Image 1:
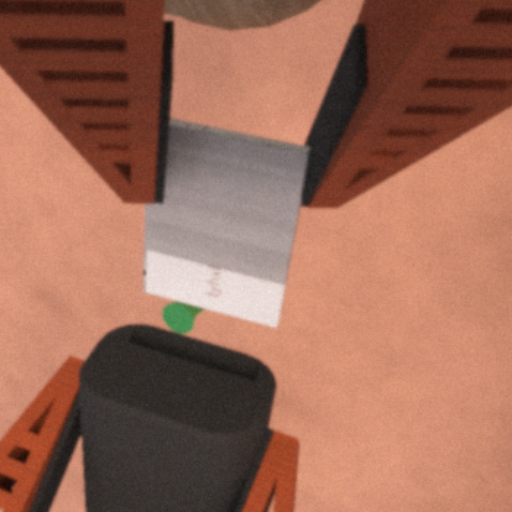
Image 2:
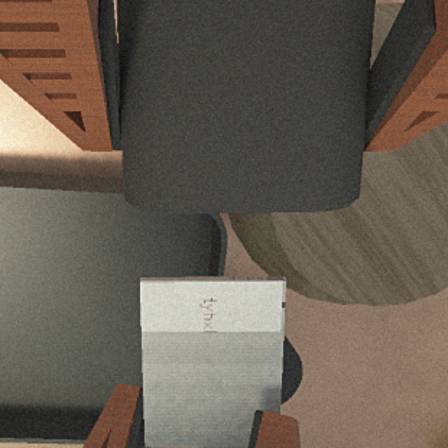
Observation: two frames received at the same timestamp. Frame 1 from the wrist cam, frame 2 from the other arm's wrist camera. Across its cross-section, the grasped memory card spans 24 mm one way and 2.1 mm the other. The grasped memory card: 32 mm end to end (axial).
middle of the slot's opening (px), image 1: [193, 354]
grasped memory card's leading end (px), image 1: [210, 306]
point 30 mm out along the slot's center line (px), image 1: [205, 218]
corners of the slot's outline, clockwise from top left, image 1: [135, 330], [261, 368], [255, 381], [127, 341]
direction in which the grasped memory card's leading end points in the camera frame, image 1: [-0.01, 0.71, 0.71]
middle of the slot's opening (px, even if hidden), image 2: [232, 185]
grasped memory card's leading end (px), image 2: [212, 278]
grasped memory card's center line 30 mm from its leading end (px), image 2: [211, 435]
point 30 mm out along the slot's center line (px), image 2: [229, 353]
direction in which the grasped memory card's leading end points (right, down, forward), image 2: [-0.02, -0.92, -0.39]
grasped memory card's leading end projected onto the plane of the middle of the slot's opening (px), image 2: [213, 189]
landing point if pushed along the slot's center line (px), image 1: [203, 369]

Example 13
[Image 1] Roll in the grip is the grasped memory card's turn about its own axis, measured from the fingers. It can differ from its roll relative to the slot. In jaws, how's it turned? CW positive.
+21°

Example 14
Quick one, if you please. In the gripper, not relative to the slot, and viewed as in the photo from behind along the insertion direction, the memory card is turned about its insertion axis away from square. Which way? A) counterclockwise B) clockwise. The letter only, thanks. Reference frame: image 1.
B

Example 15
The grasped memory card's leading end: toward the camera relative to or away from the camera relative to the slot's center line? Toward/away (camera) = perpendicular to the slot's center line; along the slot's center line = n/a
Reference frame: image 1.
toward

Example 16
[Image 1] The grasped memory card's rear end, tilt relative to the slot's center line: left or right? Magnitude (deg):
0°

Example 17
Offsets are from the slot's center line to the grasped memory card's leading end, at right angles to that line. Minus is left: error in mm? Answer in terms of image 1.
2 mm

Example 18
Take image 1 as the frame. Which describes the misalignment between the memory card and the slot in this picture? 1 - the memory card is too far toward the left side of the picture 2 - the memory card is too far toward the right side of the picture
2

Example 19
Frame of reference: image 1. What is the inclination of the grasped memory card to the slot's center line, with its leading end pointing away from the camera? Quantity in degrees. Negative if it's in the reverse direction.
0
